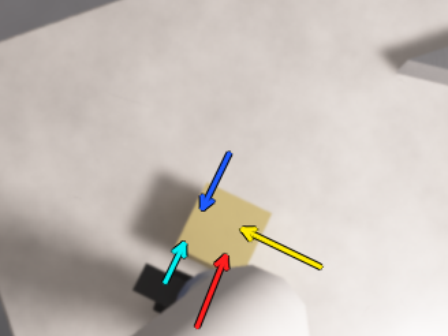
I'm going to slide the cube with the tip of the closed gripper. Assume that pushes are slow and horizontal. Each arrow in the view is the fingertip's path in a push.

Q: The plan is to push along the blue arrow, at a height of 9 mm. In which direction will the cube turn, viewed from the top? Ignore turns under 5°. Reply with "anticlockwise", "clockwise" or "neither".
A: anticlockwise
